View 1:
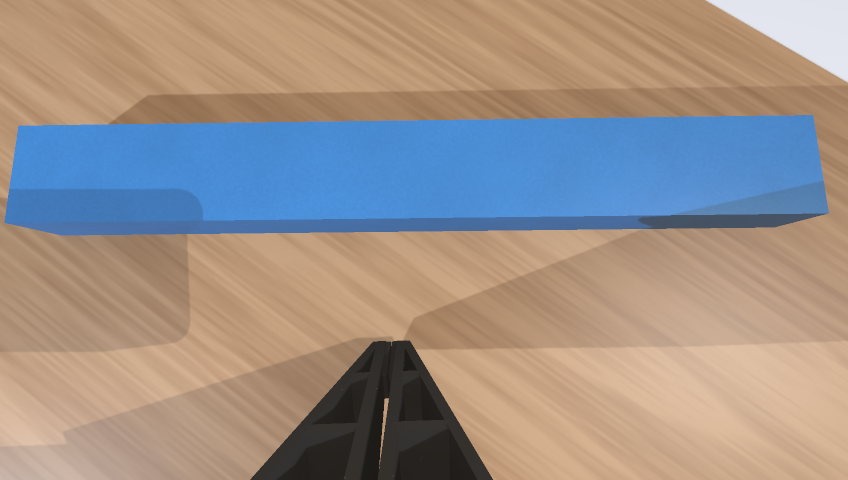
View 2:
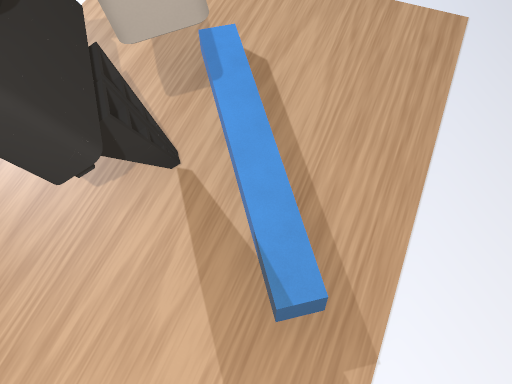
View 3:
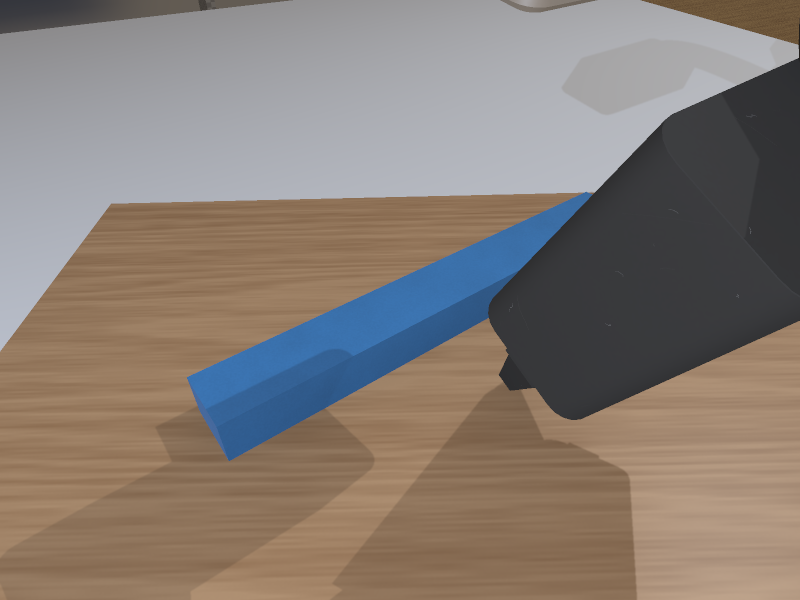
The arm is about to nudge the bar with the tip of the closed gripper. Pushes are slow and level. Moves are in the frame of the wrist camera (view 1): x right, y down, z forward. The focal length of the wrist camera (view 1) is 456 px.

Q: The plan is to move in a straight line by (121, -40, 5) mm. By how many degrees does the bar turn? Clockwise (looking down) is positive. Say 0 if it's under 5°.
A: 0
